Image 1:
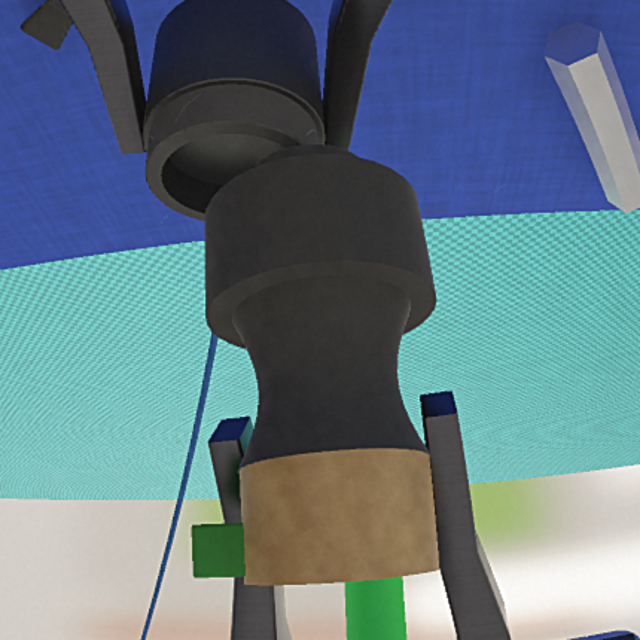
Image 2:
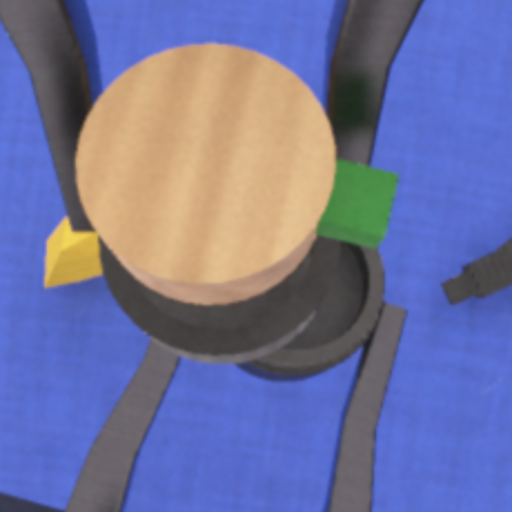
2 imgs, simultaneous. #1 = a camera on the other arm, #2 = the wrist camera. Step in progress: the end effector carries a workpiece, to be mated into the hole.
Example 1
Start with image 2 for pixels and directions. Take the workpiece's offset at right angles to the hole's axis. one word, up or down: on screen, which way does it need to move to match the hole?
down
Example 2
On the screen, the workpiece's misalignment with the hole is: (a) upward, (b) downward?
(a) upward
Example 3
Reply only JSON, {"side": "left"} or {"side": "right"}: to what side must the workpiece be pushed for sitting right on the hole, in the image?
{"side": "right"}
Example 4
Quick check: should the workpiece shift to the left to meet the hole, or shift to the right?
It should shift to the right.
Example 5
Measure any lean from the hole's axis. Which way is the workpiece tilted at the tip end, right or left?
Right
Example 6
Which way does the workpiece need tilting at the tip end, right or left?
Left
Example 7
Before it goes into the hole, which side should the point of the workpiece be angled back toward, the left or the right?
It should be angled back toward the left.
